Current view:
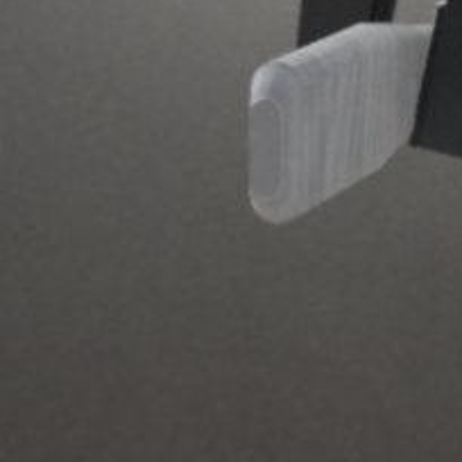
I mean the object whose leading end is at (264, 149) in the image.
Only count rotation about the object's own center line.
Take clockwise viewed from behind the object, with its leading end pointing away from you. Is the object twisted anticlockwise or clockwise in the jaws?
clockwise
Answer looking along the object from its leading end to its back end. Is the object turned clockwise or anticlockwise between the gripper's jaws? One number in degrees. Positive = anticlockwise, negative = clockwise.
11
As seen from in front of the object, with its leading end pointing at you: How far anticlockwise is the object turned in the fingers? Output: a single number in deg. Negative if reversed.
11
